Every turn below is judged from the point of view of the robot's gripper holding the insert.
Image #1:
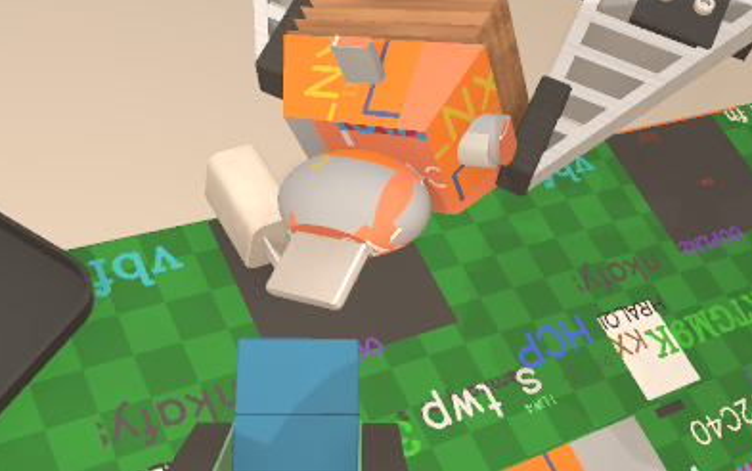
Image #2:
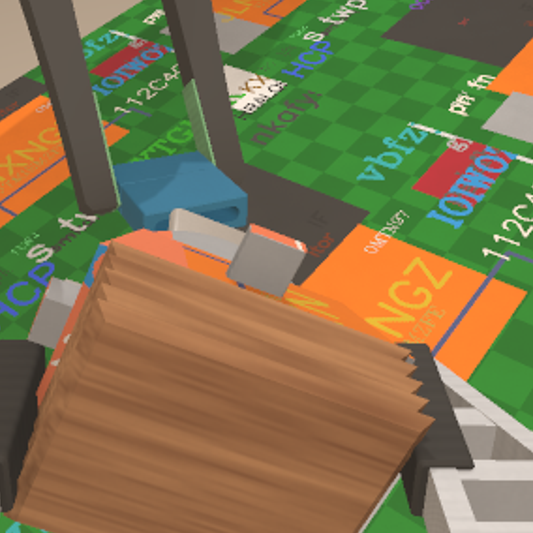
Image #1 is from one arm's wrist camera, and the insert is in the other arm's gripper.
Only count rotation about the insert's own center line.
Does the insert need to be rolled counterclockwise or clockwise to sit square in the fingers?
Counterclockwise
